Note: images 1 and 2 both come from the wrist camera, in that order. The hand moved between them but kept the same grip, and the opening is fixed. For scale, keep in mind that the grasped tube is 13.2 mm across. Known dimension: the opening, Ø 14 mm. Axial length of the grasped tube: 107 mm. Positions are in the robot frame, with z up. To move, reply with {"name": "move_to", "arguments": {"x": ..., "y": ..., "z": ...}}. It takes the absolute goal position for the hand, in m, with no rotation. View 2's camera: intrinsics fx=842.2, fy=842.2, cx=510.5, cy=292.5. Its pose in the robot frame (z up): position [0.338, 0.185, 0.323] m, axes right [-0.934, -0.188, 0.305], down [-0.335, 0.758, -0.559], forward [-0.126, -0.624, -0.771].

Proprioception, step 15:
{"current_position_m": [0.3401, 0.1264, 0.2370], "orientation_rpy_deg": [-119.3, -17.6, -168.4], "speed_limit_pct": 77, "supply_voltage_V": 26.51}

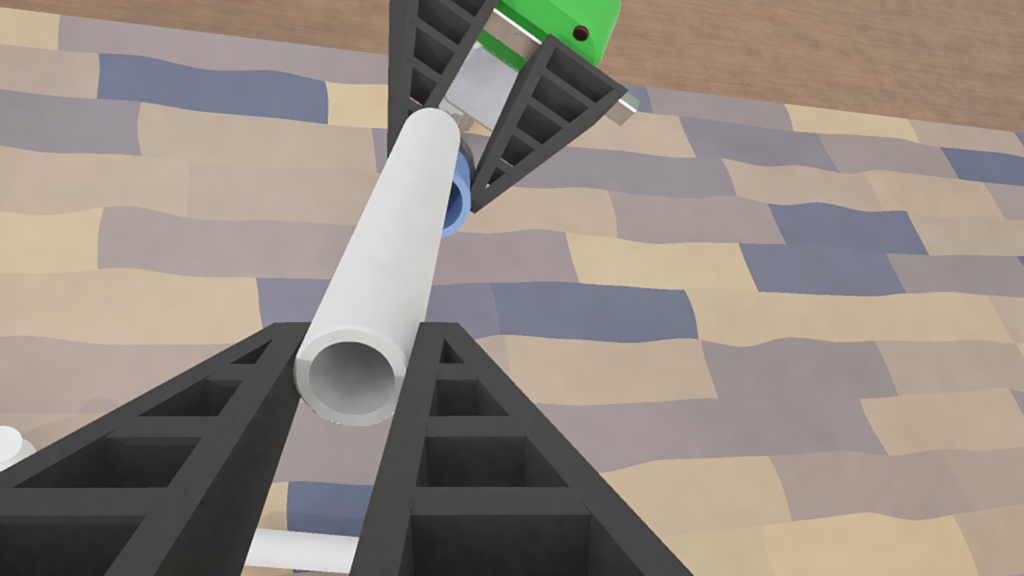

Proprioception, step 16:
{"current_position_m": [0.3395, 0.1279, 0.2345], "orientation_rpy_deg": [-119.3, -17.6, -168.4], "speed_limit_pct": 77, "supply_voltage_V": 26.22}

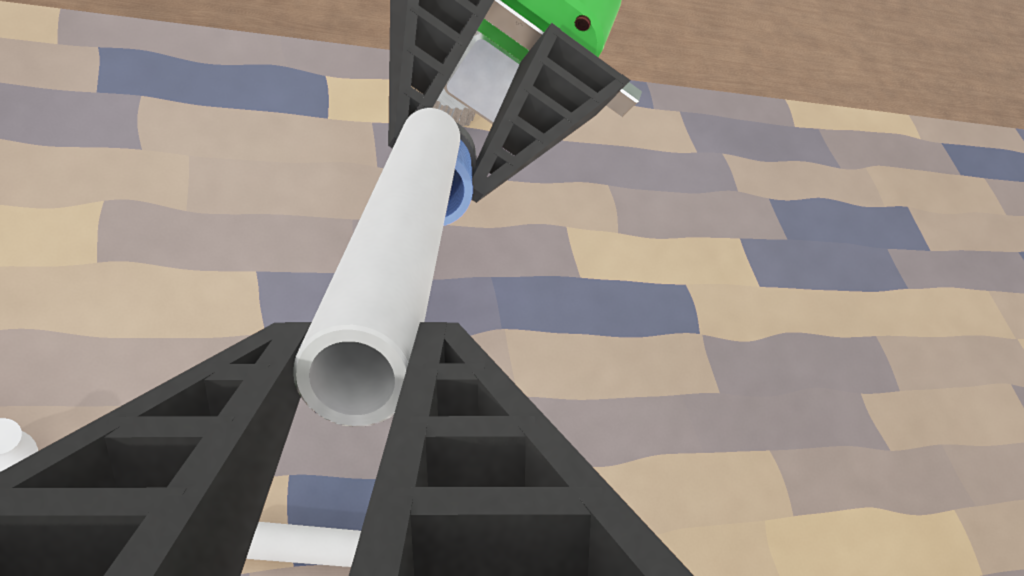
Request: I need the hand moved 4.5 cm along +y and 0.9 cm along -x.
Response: {"name": "move_to", "arguments": {"x": 0.3305, "y": 0.1729, "z": 0.2345}}
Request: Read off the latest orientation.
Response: [-119.3, -17.6, -168.4]
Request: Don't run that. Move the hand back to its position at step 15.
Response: {"name": "move_to", "arguments": {"x": 0.3401, "y": 0.1264, "z": 0.2370}}
